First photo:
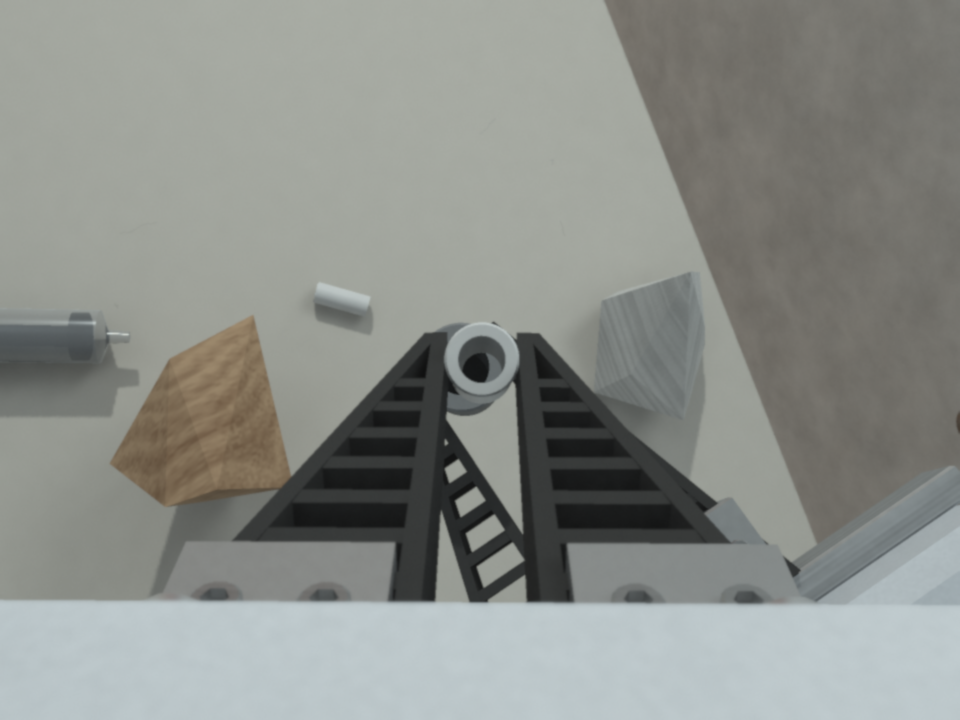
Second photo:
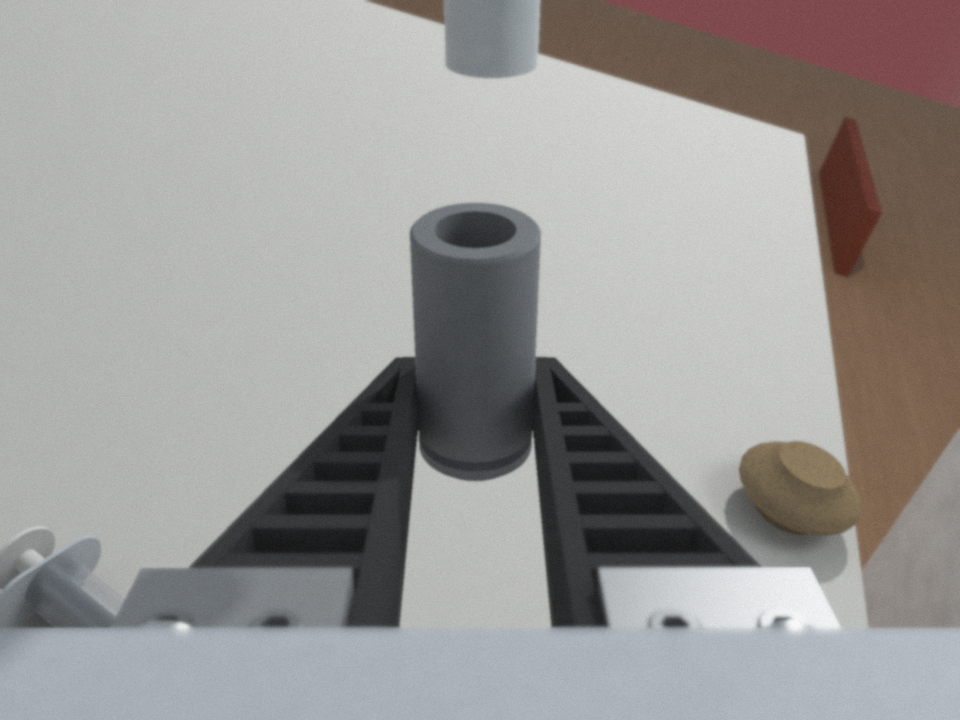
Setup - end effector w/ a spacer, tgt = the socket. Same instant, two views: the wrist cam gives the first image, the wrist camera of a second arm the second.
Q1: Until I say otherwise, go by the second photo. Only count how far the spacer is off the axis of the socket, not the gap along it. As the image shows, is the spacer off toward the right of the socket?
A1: Yes
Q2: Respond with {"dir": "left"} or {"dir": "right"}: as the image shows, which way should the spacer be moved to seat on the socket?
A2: {"dir": "left"}
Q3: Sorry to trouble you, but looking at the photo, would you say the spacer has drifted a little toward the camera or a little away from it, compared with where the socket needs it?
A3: toward
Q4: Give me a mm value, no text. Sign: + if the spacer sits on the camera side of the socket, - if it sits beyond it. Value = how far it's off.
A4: 3.8
